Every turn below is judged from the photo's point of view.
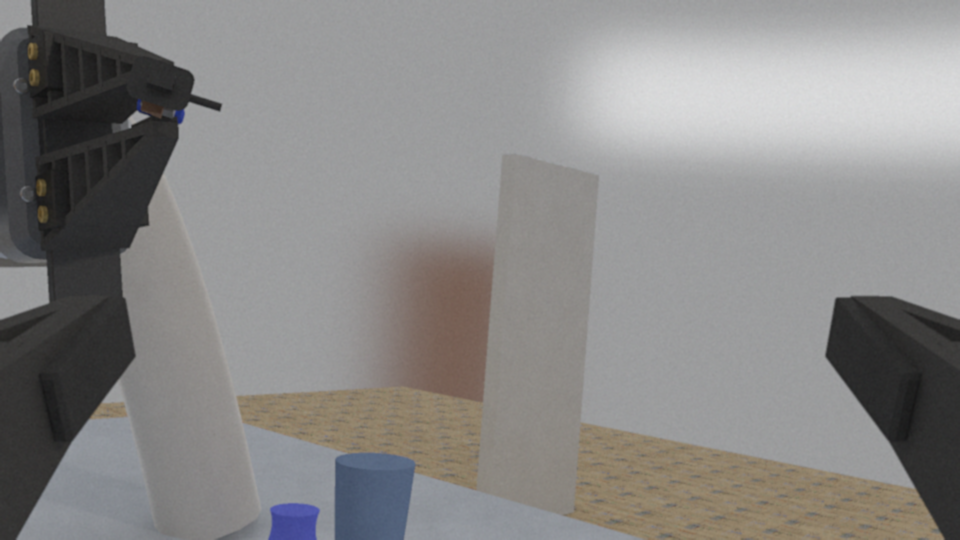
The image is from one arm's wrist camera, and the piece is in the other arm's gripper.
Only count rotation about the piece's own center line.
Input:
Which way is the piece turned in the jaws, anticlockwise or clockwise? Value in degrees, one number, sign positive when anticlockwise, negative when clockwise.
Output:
-18.3
